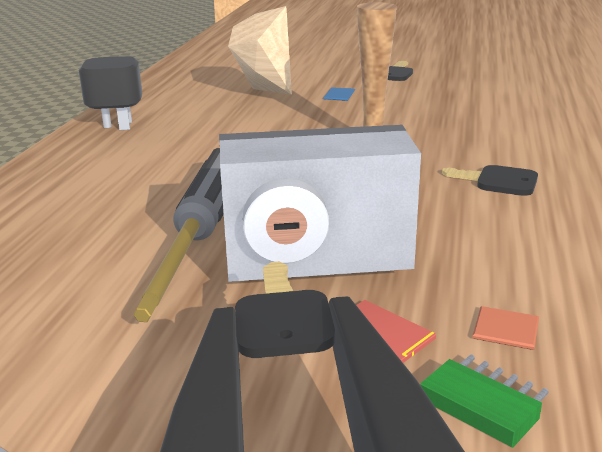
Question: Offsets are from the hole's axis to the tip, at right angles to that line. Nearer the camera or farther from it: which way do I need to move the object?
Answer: Nearer the camera.
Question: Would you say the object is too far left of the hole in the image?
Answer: Yes
